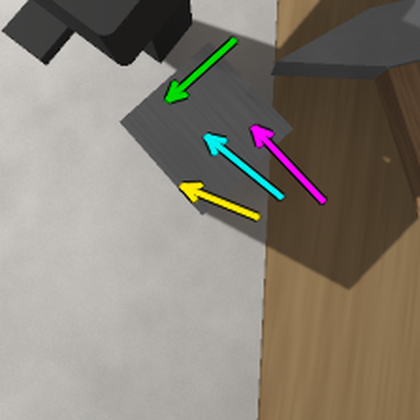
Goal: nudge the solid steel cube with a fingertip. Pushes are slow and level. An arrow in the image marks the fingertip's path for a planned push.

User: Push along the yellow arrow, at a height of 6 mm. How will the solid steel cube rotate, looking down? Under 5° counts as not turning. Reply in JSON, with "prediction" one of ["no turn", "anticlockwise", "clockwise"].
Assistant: {"prediction": "clockwise"}
